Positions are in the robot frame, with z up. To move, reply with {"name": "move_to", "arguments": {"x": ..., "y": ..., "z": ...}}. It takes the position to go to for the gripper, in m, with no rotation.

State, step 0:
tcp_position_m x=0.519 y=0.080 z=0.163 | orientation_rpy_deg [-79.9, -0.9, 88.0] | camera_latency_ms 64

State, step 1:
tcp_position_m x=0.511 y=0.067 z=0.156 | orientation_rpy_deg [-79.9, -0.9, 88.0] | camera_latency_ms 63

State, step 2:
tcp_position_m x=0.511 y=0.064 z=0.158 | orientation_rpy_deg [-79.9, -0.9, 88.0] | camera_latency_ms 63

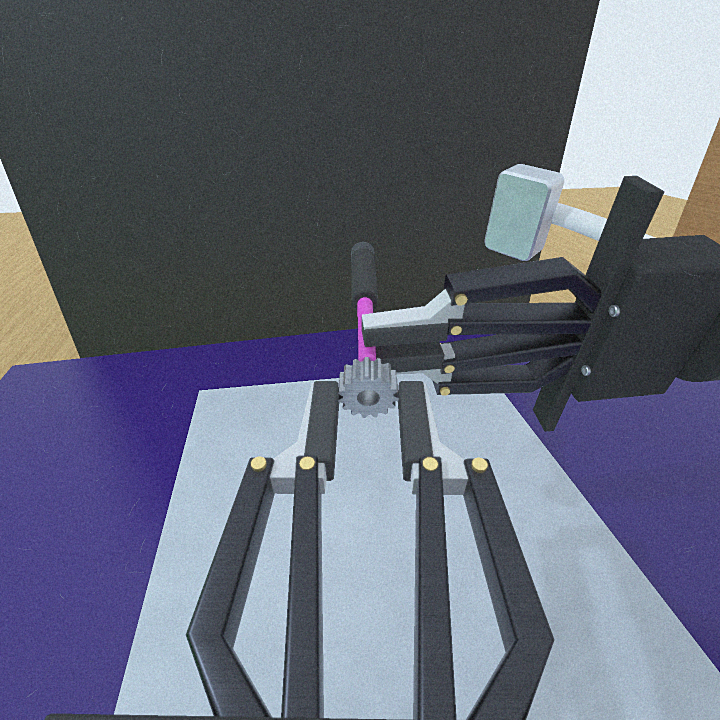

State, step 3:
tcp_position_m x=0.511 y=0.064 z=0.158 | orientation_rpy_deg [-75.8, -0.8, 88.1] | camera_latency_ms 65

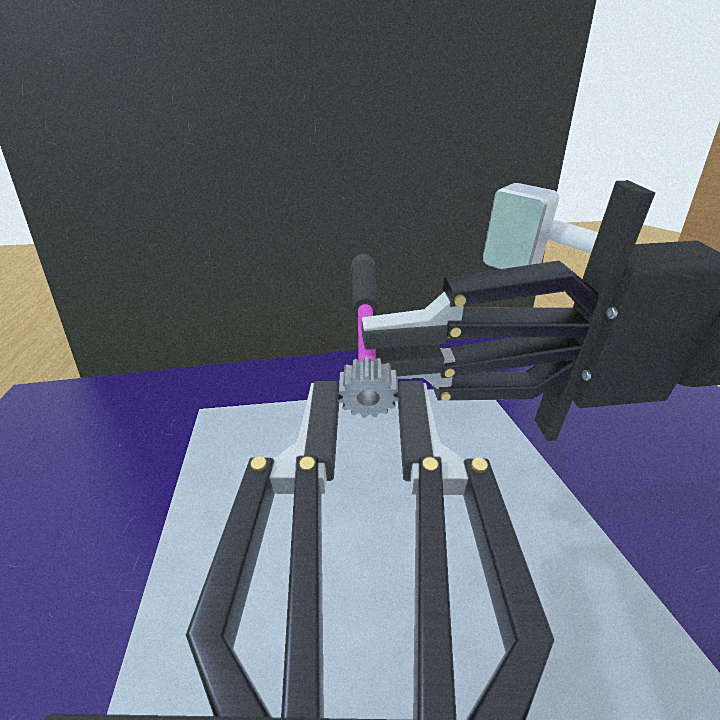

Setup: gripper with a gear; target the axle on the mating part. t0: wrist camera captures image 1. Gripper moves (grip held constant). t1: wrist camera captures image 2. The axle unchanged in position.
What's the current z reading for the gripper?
0.158 m

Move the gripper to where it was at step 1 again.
{"name": "move_to", "arguments": {"x": 0.511, "y": 0.067, "z": 0.156}}
